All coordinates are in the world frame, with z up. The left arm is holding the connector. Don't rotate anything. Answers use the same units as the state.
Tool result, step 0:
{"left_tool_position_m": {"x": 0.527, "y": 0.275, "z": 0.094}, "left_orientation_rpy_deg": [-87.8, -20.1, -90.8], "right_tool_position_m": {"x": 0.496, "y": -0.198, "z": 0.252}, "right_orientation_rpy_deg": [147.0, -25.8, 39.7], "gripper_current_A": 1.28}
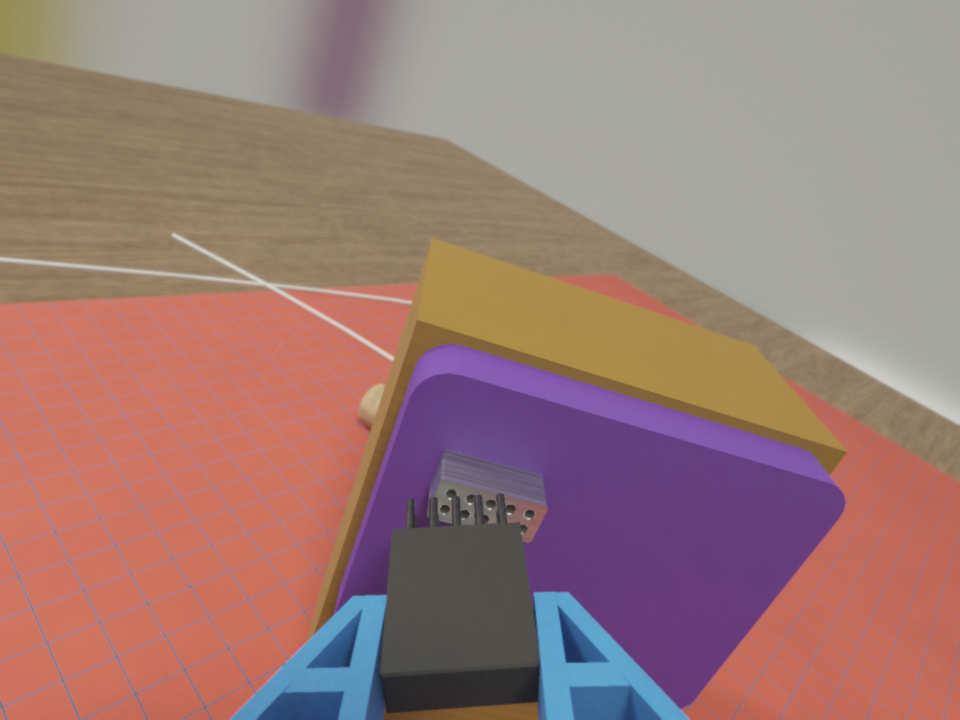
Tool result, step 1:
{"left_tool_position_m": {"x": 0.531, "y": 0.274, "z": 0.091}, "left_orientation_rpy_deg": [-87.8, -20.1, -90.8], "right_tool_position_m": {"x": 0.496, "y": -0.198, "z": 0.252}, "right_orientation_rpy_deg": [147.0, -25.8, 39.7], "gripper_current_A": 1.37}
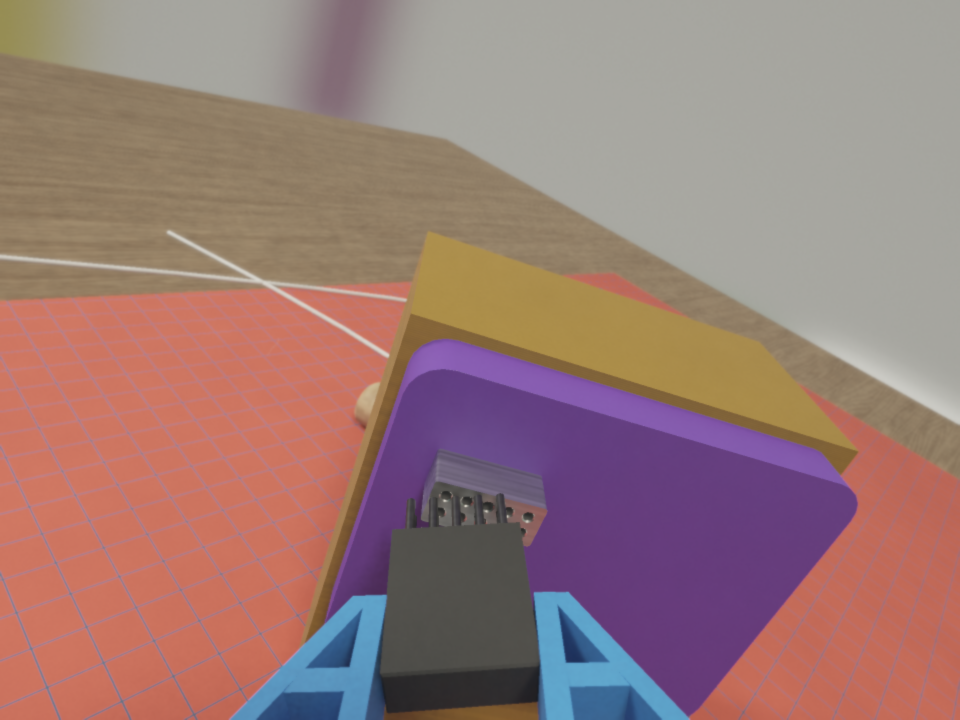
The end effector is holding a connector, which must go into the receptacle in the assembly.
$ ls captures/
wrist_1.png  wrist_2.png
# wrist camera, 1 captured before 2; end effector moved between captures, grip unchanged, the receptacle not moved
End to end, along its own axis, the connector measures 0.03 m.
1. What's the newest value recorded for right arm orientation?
[147.0, -25.8, 39.7]
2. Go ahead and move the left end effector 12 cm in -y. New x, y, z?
{"x": 0.531, "y": 0.154, "z": 0.091}
